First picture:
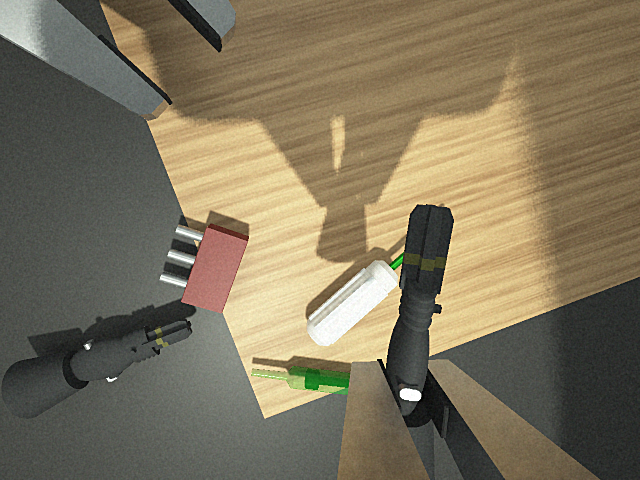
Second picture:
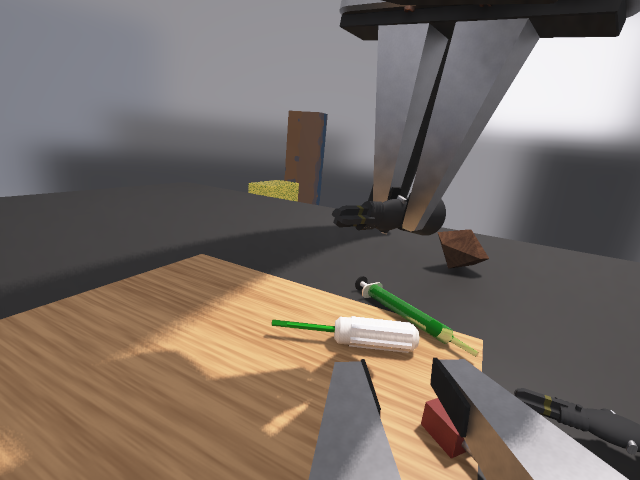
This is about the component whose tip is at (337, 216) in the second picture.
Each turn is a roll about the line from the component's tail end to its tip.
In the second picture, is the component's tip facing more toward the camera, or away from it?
toward
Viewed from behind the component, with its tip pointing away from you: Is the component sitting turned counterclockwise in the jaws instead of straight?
yes
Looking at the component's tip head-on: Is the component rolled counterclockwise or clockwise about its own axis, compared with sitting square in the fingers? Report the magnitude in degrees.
clockwise, 11°
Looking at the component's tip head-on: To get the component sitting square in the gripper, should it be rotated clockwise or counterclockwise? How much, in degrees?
counterclockwise, 11°
